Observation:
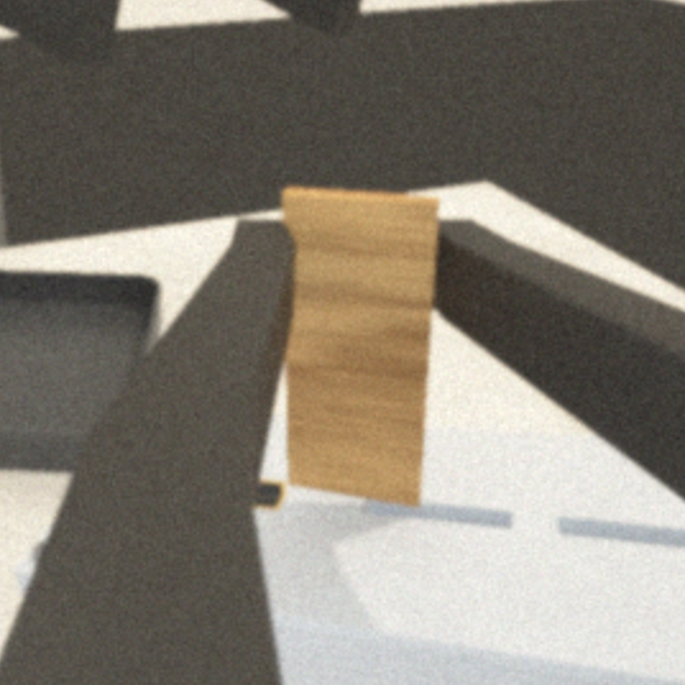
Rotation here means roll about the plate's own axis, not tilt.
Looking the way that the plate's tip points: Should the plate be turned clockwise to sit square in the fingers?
No
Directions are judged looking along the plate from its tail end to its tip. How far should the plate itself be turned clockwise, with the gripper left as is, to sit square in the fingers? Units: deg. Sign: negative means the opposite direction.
-20
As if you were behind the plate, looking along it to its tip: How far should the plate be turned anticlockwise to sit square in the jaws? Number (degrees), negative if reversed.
20
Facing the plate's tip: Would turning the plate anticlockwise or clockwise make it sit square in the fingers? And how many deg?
20° clockwise
